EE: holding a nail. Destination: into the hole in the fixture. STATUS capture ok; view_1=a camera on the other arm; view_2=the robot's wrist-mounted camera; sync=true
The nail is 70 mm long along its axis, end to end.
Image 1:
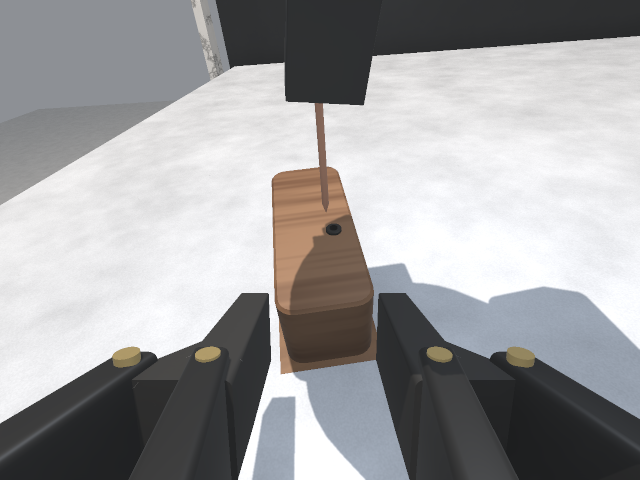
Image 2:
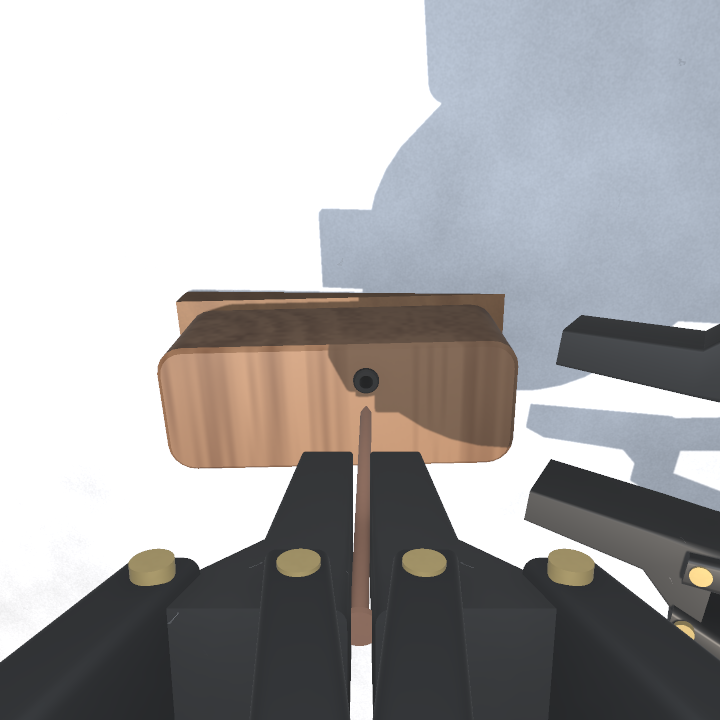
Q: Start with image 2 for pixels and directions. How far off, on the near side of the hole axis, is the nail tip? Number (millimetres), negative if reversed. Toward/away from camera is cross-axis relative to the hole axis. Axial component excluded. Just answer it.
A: -2.6
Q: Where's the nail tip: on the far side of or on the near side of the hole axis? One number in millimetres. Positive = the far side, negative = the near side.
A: 2.6
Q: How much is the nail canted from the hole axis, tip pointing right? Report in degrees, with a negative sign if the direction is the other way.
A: 1
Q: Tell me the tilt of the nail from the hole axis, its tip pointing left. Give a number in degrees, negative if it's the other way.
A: -1
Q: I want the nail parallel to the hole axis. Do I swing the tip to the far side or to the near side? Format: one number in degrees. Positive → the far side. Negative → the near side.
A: 0
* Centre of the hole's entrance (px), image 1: (333, 227)
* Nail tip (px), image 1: (326, 211)
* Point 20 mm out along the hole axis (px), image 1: (331, 186)
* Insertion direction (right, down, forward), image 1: [0.06, 0.74, 0.67]
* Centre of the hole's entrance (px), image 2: (366, 382)
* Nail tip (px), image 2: (366, 406)
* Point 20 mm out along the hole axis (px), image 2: (366, 418)
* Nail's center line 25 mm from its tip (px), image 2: (364, 459)
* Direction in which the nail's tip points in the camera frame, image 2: [0.02, -0.35, 0.94]
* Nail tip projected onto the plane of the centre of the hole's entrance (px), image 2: (365, 391)
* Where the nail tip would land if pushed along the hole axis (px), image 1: (327, 228)
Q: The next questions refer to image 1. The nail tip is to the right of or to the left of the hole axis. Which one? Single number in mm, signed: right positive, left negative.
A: -2.6
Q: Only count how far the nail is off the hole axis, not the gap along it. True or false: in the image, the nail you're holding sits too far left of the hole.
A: True
